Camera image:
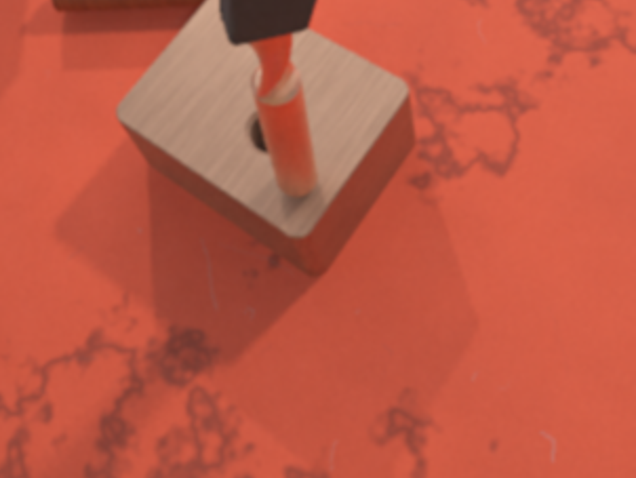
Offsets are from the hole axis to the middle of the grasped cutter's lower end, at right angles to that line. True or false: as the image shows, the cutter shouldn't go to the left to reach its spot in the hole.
False

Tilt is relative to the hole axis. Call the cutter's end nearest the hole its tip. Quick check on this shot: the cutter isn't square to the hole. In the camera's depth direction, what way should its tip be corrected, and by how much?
Toward the camera, 2°

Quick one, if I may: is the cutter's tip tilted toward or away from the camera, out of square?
Away

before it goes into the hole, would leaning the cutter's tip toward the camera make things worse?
no

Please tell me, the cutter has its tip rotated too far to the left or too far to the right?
Too far to the left.

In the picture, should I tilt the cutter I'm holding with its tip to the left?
No

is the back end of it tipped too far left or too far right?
right

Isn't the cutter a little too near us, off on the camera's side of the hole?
Yes

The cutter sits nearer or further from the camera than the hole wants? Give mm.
Nearer, 13.3 mm.
